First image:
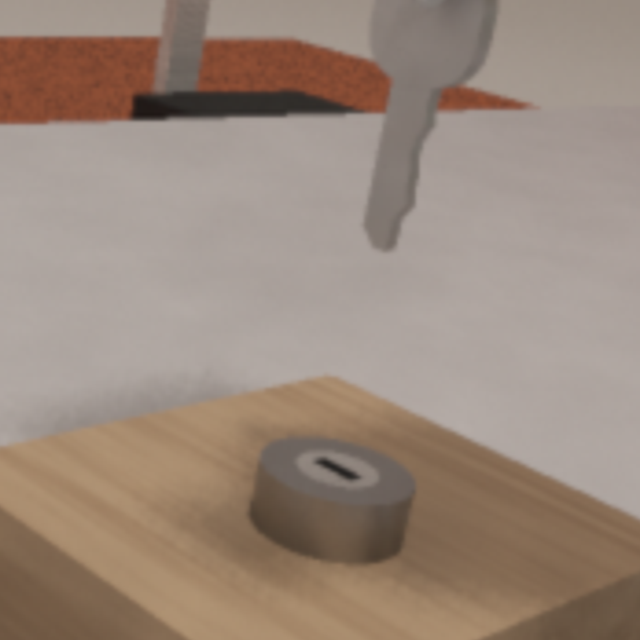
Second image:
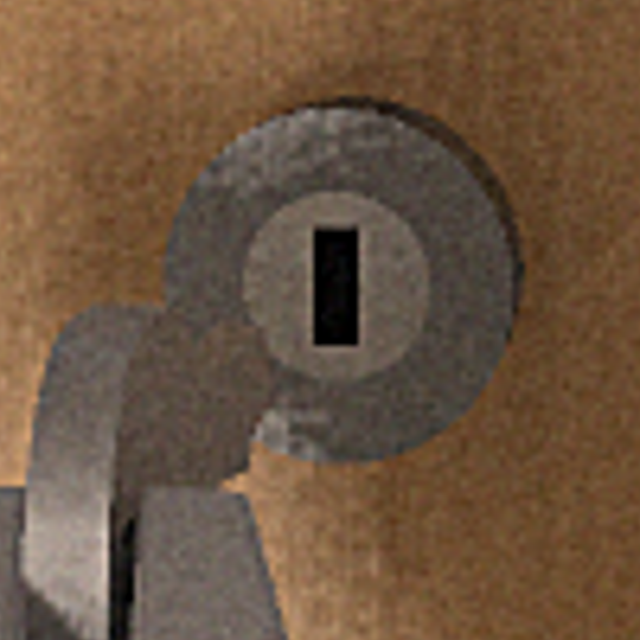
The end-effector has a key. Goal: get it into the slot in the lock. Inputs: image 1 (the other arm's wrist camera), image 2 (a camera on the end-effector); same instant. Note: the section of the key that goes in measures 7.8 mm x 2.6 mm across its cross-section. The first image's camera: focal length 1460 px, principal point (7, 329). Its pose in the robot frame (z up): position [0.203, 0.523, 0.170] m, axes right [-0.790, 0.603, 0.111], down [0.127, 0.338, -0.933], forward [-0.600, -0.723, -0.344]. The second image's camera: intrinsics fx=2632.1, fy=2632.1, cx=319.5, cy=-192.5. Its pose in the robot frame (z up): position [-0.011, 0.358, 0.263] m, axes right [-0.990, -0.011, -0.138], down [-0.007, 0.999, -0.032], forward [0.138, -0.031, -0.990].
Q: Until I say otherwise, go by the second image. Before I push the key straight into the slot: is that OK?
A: Yes. It's lined up and straight, so guide it straight in.
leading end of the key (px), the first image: (383, 249)
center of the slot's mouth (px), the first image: (337, 469)
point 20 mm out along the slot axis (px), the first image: (360, 360)
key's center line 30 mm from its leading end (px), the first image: (422, 62)
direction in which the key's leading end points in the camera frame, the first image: [-0.11, 0.93, 0.34]
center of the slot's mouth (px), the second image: (336, 286)
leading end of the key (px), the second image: (249, 383)
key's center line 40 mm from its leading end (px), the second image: (99, 551)
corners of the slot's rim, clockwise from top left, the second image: (314, 227), (359, 228), (358, 345), (313, 343)
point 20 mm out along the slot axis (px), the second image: (296, 330)
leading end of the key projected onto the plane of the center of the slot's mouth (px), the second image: (336, 285)
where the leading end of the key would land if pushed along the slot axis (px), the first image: (337, 469)
